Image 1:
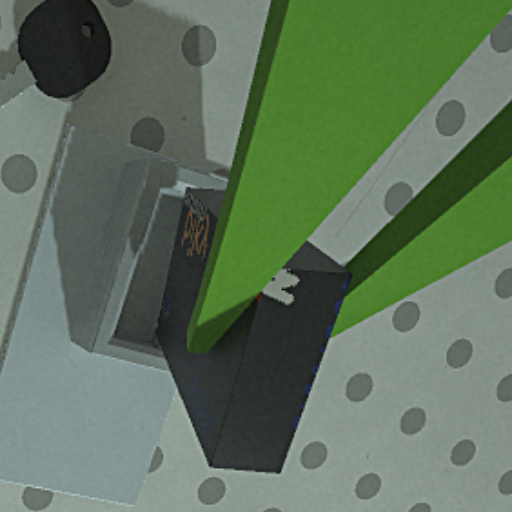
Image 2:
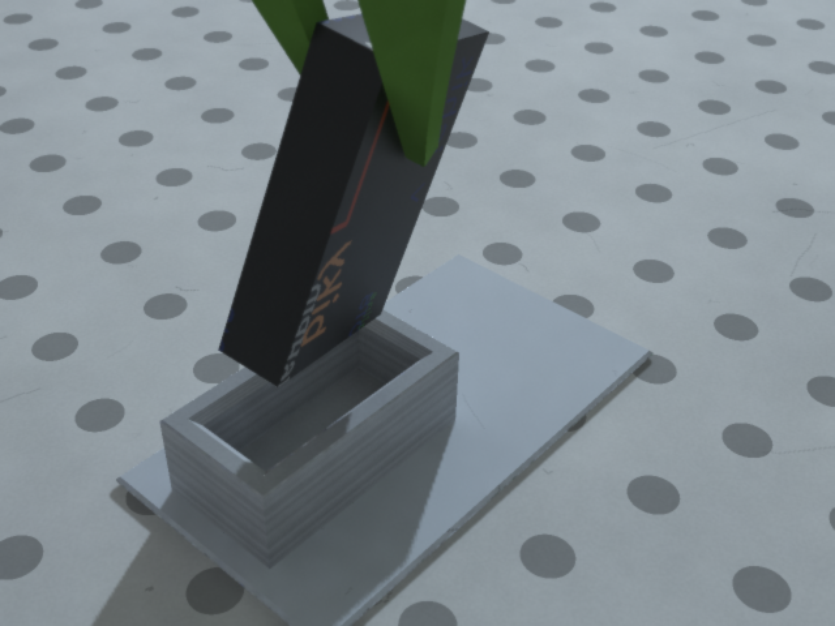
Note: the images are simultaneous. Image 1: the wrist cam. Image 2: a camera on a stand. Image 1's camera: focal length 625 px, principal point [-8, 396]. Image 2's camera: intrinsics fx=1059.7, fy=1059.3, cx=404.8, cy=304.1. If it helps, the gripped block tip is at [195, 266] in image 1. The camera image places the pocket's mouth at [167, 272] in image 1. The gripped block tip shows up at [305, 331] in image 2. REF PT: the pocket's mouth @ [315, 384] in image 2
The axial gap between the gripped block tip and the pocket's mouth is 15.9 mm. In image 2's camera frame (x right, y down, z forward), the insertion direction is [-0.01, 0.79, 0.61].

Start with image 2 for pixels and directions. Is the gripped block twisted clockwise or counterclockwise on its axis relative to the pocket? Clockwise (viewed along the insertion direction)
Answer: Counterclockwise

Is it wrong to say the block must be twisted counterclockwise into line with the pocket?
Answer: Yes

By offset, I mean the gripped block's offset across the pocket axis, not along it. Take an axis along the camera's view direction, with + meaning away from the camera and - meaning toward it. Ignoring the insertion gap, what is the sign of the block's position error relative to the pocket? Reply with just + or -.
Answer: -

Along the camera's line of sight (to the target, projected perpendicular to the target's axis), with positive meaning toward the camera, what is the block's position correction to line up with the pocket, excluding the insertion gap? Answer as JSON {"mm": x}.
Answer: {"mm": -2}

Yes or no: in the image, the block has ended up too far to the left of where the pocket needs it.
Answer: Yes

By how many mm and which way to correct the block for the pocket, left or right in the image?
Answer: 1 mm right

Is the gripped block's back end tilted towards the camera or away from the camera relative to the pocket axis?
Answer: Away

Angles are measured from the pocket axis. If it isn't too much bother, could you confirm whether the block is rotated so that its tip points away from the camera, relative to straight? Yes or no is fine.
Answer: No

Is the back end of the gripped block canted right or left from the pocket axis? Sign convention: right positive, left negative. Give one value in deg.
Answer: 18.8

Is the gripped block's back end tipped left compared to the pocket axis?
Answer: No
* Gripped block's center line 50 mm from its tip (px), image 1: [251, 347]
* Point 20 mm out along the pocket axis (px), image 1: [201, 278]
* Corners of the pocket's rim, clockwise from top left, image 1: [164, 184], [222, 203], [170, 353], [115, 338]
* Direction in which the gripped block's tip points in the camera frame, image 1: [0.06, -0.49, 0.87]
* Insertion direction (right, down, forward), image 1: [-0.17, -0.27, 0.95]
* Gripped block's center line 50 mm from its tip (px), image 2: [384, 100]
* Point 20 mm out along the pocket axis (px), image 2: [311, 307]
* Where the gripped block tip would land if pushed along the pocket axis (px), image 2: [308, 391]
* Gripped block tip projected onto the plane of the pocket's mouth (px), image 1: [168, 262]
